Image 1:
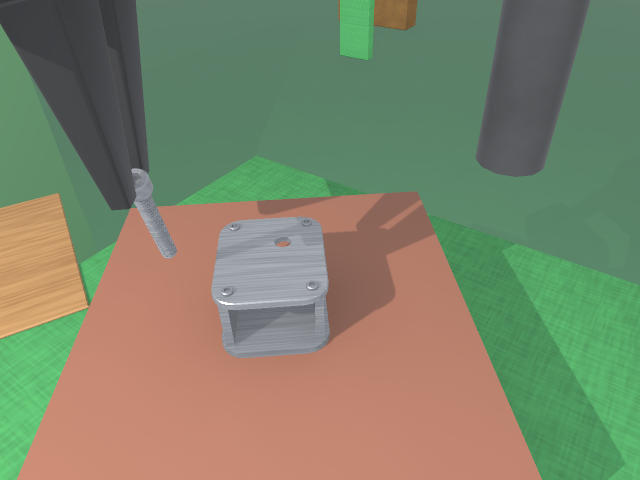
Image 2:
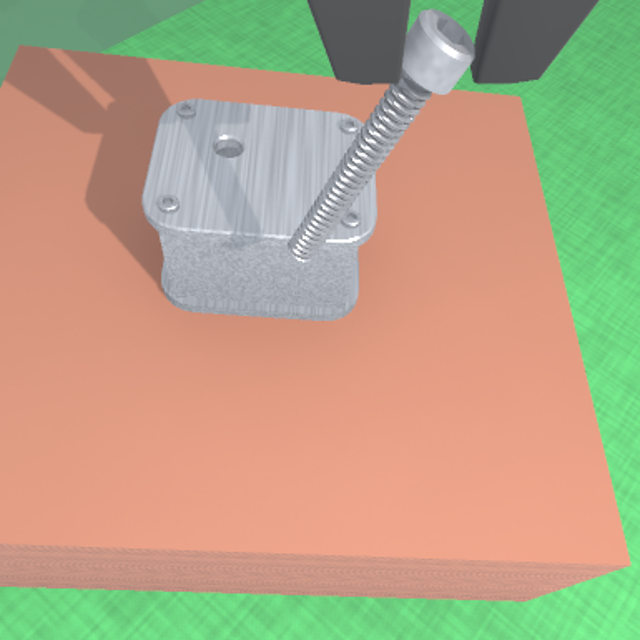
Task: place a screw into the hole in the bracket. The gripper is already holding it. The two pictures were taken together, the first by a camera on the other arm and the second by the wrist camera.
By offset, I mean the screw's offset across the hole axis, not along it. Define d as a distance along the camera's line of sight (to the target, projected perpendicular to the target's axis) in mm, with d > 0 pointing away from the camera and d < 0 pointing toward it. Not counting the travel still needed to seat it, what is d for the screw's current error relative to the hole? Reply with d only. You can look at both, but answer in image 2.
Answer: -37.1

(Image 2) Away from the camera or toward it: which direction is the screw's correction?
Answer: Away from the camera.

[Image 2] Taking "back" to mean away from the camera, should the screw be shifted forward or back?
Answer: back

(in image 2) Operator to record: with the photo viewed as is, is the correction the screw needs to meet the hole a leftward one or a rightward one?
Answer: Leftward

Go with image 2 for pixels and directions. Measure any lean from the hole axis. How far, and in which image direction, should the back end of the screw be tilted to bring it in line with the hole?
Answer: 22° to the left
